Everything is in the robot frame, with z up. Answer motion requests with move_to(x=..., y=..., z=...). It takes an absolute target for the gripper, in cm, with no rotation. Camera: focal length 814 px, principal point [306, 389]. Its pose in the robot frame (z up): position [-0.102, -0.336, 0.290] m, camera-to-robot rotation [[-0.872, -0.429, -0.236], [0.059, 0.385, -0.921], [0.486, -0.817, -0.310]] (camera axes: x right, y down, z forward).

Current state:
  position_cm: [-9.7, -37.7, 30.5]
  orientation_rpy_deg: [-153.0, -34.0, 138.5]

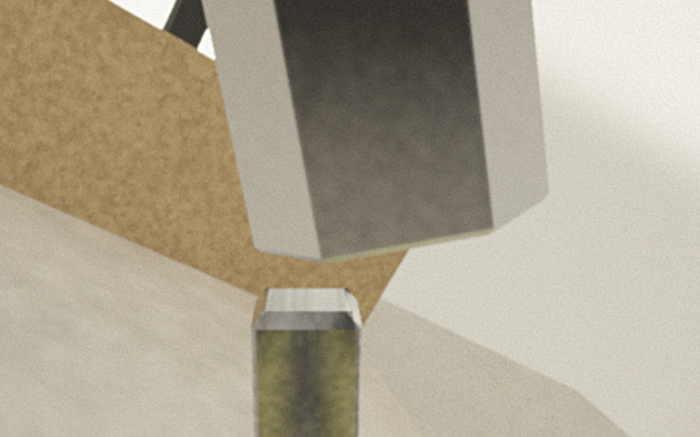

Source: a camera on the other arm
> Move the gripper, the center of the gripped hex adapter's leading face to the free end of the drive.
move_to(x=-9.6, y=-38.4, z=29.8)
